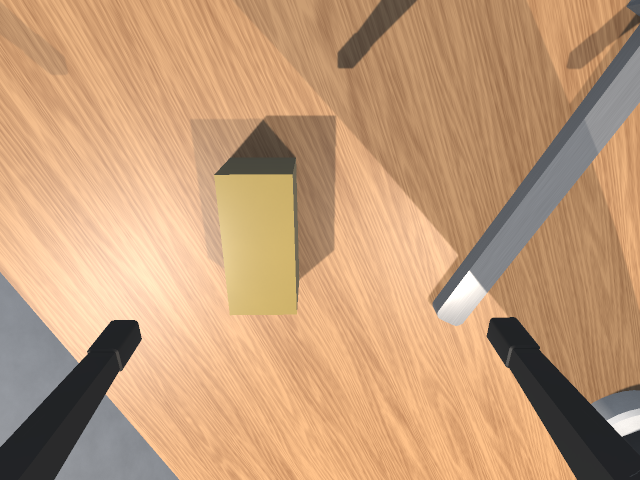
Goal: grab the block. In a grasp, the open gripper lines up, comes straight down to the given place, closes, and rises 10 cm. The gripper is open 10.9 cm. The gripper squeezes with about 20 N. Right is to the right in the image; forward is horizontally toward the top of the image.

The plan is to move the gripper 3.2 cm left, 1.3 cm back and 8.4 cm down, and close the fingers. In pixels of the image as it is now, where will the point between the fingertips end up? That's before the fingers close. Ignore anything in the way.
(254, 252)

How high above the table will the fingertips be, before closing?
4.9 cm

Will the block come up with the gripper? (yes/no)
no

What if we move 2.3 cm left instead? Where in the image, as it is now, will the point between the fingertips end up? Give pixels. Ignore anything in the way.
(241, 329)

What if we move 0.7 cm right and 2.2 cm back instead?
(335, 382)

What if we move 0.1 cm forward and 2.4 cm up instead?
(315, 382)

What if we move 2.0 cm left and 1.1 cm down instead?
(255, 309)
